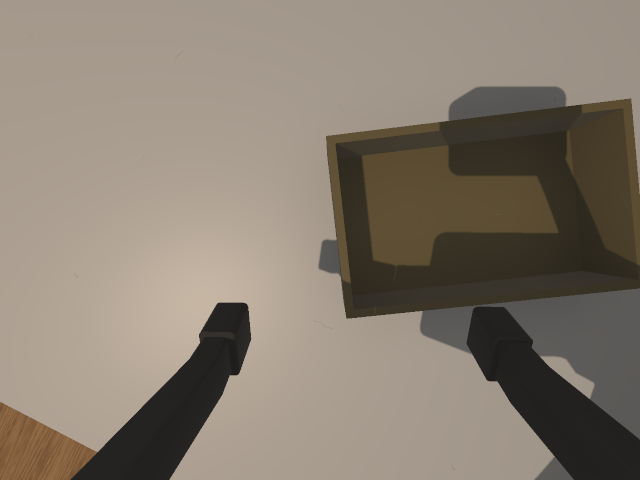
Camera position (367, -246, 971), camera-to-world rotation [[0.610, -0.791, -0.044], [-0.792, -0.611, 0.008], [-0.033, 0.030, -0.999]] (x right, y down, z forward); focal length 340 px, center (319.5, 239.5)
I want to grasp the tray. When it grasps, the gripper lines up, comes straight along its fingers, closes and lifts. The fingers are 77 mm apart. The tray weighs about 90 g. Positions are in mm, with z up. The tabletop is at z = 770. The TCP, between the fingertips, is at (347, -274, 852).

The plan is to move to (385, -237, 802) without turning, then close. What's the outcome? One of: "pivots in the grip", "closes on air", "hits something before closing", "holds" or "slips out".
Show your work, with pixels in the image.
Open fingertips: (261, 189) and (416, 190)
Their height above the table: 32 mm
Way in: clear.
The fingers overlap it by 10 mm from their tips.
Width at the pads: 5 mm
Once gripped, the pads press on it head-on.
Weight: about 90 g
Center of mass: (464, 213)
The pads can hold that.
Answer: holds
